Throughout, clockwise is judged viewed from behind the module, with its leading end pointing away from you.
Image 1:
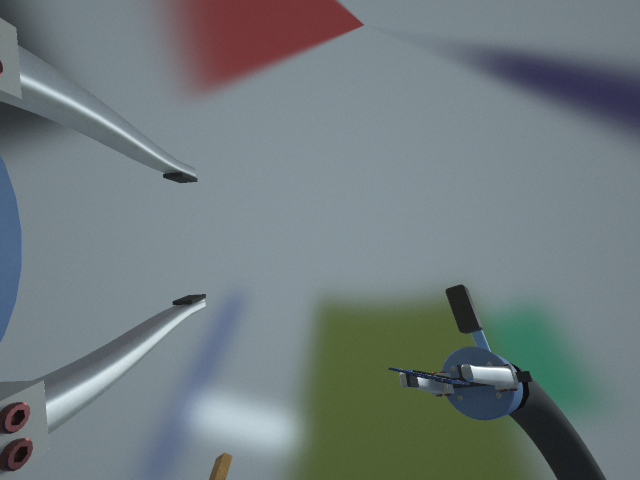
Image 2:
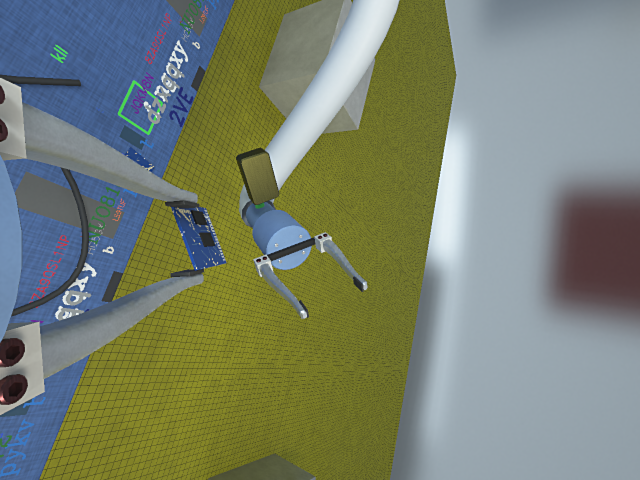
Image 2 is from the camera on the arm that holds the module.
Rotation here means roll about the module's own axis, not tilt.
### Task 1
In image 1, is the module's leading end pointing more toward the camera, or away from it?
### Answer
toward
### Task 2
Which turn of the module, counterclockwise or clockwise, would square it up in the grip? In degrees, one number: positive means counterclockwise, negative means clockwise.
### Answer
-16.9
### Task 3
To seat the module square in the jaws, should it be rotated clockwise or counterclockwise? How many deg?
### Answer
clockwise, 16.9°
